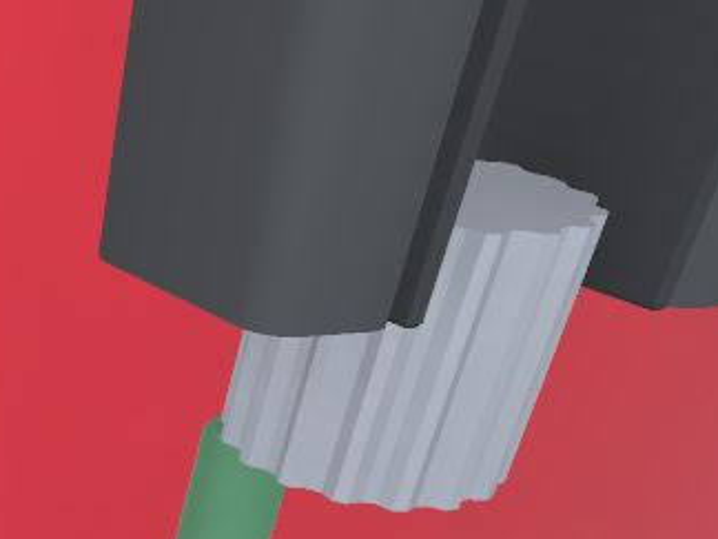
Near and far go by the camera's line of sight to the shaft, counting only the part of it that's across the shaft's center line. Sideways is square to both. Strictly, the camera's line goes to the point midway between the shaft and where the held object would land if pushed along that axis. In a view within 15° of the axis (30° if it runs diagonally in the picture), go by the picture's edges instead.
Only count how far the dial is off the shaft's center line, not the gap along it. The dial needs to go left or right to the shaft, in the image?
Left

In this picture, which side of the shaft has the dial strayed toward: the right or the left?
It has strayed toward the right.

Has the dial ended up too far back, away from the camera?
No

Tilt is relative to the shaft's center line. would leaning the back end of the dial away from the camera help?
yes

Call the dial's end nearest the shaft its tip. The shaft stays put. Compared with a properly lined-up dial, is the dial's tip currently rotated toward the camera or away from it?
The tip is rotated 2° away from the camera.
